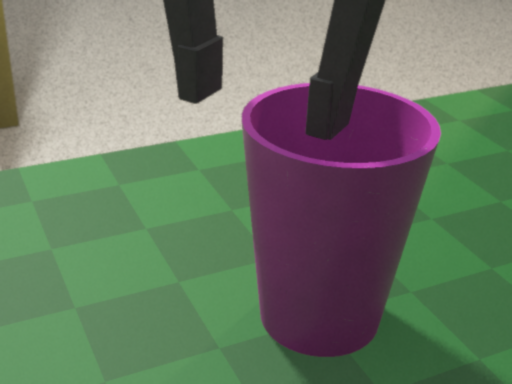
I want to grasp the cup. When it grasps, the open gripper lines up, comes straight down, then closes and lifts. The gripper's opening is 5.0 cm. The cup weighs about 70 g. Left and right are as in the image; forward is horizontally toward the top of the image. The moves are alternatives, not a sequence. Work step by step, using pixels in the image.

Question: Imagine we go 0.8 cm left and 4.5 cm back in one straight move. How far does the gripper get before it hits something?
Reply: Path of the gripper's tip: [261, 110] to [240, 160]
Height above the table: 9.5 cm to 9.5 cm
After 2.5 cm, a finger hits the cup at [318, 169].
Answer: About 2.5 cm

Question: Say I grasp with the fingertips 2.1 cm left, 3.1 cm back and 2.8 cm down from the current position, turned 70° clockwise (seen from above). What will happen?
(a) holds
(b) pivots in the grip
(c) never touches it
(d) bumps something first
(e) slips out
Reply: Open fingertips: [192, 239] and [219, 174]
Their height above the table: 6.7 cm
Way in: a finger hits the cup at [246, 105].
Answer: d

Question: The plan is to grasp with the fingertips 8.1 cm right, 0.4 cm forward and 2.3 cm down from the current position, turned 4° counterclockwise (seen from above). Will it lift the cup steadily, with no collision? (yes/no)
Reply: Open fingertips: [389, 148] and [502, 174]
Their height above the table: 7.1 cm
Way in: a finger hits the cup at [391, 96].
Answer: no
